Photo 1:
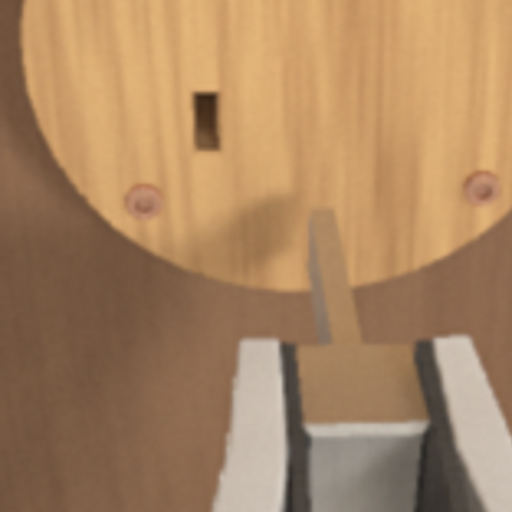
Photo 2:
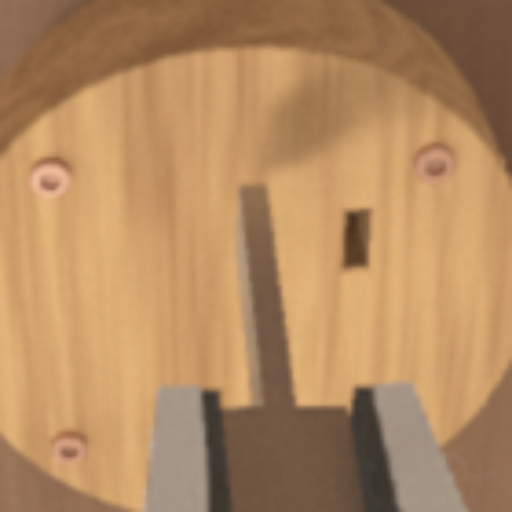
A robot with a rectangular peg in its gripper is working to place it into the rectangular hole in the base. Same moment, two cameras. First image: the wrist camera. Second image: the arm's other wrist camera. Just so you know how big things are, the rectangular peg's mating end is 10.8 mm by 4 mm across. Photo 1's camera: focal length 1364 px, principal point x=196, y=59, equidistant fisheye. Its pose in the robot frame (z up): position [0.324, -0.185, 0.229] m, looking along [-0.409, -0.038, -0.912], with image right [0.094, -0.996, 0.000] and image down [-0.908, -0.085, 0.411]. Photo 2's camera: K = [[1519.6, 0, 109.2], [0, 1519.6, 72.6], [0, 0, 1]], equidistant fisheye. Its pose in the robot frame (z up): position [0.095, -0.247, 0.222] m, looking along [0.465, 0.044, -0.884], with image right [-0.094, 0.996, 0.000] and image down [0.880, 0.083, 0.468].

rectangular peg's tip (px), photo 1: x=320, y=239
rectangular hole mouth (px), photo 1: x=206, y=123
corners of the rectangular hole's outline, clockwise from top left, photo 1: x=192, y=94, x=217, y=93, x=219, y=152, x=194, y=153
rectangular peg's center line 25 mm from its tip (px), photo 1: x=334, y=316
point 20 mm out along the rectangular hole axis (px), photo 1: x=206, y=183
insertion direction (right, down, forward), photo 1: [0.00, -0.41, 0.91]
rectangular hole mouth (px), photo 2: x=357, y=241
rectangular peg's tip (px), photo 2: x=250, y=215
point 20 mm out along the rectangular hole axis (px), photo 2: x=376, y=318
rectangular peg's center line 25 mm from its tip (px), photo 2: x=265, y=335
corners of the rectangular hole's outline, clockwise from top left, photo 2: x=346, y=212, x=372, y=210, x=369, y=269, x=342, y=270
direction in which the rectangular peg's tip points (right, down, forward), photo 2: [0.00, -0.54, 0.84]
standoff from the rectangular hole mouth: 14 mm
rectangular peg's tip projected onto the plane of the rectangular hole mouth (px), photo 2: x=243, y=165
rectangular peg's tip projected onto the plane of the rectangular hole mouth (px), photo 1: x=314, y=196
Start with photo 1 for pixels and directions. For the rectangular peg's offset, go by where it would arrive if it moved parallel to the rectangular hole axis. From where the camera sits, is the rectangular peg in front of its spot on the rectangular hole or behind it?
behind
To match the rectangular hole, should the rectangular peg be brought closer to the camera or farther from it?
Closer
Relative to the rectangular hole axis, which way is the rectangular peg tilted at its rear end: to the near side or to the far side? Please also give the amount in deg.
5° to the near side
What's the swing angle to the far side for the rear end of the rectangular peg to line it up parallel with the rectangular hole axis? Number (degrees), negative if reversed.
5
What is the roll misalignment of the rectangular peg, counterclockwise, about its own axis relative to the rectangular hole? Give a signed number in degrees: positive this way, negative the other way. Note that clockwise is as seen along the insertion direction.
-2
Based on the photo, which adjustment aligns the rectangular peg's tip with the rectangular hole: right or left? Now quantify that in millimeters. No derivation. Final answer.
17 mm left
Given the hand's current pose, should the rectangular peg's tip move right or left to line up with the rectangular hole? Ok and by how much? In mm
17 mm left
